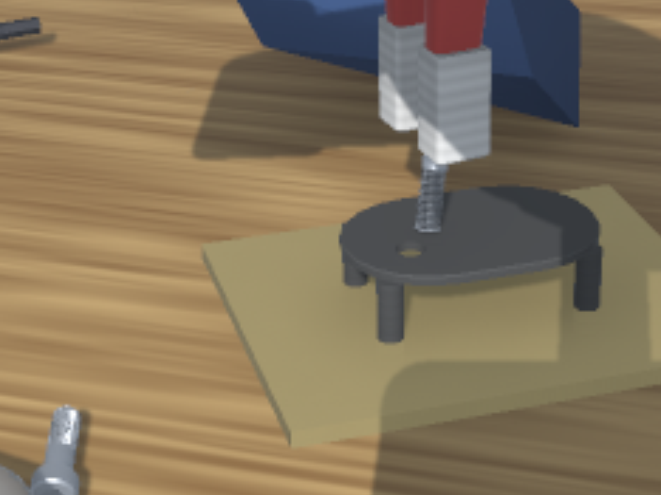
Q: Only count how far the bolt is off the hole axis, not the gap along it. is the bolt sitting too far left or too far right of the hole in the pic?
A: too far right

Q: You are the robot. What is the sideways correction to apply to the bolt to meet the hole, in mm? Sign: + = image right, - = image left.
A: -3.0 mm

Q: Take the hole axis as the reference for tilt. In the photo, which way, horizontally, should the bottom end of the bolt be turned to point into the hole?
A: Right

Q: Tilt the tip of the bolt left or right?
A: Right

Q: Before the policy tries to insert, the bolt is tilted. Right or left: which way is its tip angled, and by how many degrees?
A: Left, 7 degrees

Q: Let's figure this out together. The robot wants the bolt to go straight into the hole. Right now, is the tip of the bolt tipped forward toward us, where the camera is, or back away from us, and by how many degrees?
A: Forward toward us, 18 degrees.

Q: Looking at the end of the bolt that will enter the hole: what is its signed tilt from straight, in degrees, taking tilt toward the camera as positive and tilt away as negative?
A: 18°

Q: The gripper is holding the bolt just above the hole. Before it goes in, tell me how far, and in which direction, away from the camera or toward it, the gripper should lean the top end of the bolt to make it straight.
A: 18 degrees, toward the camera

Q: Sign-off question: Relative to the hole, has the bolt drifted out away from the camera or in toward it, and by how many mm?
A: Out away from the camera, 6.1 mm

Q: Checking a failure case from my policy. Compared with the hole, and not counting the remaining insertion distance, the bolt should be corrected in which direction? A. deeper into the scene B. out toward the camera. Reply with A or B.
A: B
